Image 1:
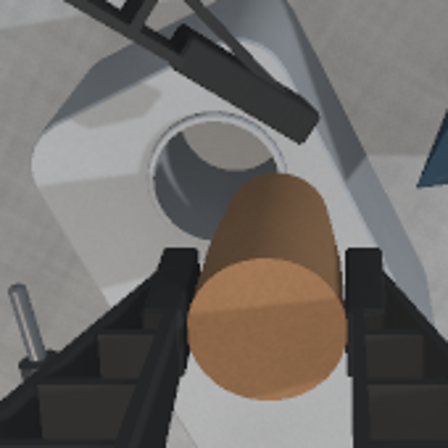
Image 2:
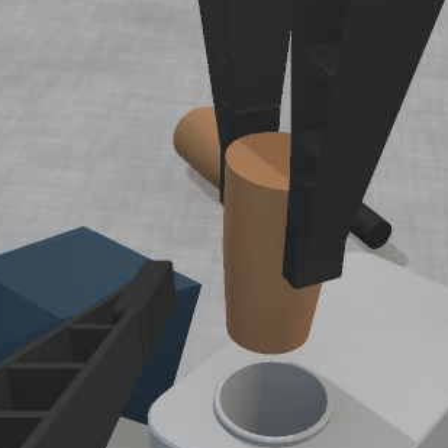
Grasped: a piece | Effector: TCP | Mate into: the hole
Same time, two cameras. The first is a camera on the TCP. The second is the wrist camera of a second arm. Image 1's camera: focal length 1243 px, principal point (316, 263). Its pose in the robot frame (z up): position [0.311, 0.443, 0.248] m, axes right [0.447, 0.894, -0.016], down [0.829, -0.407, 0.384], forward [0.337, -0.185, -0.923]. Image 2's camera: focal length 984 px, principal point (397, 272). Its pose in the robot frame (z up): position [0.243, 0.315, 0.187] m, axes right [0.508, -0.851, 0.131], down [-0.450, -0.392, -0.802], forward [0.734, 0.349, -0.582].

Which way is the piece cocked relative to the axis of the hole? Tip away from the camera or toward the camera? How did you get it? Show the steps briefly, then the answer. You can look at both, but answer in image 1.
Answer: If it were straight, the piece would be seen about 21° from end-on
It's seen about 23° from end-on
Its back end leans 23 - 21 = 2° away from the camera, so its tip points toward the camera
=> Toward

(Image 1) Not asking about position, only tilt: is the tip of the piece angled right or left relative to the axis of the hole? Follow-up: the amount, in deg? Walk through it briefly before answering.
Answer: Tip at (277, 220)
30 mm back along its center line: (269, 302)
If it were straight, that would be at (268, 295)
The difference has a component of 2.9 px right
At about 7.07 px/mm, that's 2.9 / 7.07 = 0.4 mm
Its back end leans asin(0.4 / 30) = 1° that way, so its tip points left
=> Left, 1°

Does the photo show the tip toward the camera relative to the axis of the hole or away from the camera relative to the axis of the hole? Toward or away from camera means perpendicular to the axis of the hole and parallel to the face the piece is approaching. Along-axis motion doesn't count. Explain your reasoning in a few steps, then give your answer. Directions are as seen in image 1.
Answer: Image 1: tip at (277, 220), hole at (216, 182)
Image 2: tip at (268, 327), hole at (273, 397)
Let g be the gap along the axis, d the offset away from image 1's camera, and s the offset to the right in image 1
s ≈ 11.2 mm
In image 1 it looks 3.3 mm out along the axis: 0.34 g + 0.94 d - 0.07 s = 3.3
In image 2 it looks 14.0 mm out along the axis: 0.72 g + 0.21 d + 0.66 s = 14.0
Solving: g = 8.8 mm, d = 1.1 mm
=> Away

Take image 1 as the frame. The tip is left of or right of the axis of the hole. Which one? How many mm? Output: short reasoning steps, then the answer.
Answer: Tip at (277, 220), hole at (216, 182)
Gap along the axis ≈ 8.8 mm
Pushed straight in, it lands at (280, 202)
Its miss has a component of 66.3 px right
Scale that way ≈ 5.91 px/mm
Offset = 66.3 / 5.91 = 11.2 mm
=> Right, 11.2 mm
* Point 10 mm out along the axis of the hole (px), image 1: (211, 202)
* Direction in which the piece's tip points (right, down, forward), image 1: [0.01, -0.42, 0.91]
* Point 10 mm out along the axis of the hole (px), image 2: (276, 360)
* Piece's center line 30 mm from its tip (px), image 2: (281, 201)
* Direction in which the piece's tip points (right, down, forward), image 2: [-0.16, 0.81, 0.56]
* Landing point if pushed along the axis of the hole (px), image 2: (265, 360)
